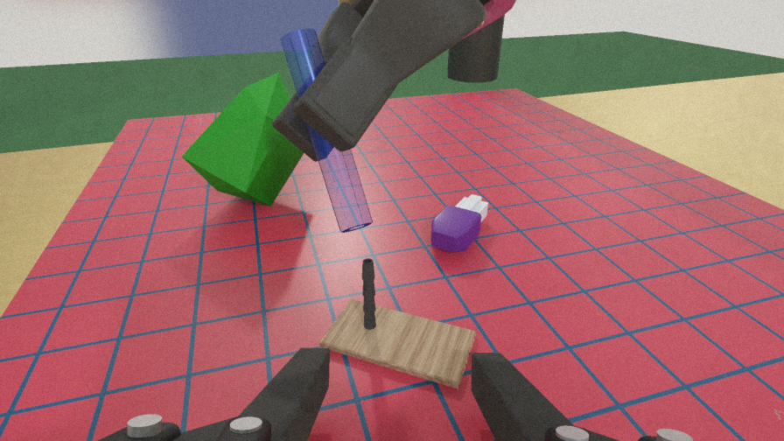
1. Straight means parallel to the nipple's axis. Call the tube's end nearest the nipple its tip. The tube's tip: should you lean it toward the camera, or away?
away
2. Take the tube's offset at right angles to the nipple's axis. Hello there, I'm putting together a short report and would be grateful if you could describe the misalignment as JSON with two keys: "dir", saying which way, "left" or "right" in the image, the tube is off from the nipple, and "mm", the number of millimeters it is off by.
{"dir": "left", "mm": 3}
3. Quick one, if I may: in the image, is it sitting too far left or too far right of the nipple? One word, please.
left
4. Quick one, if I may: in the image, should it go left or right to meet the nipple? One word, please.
right
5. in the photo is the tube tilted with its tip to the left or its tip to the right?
right
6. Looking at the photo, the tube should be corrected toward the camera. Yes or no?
No
